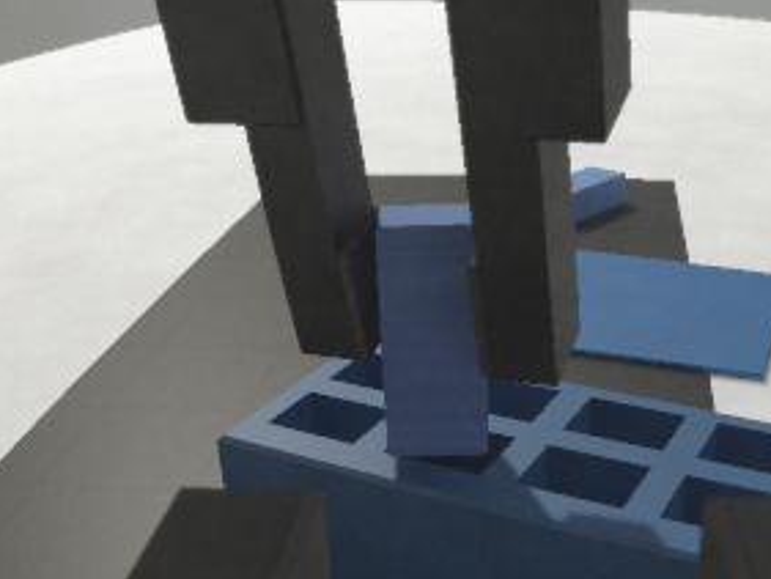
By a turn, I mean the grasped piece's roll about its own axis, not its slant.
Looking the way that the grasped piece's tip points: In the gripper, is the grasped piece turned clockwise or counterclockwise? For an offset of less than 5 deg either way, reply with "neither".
counterclockwise
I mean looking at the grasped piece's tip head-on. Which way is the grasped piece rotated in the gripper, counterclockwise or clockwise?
clockwise
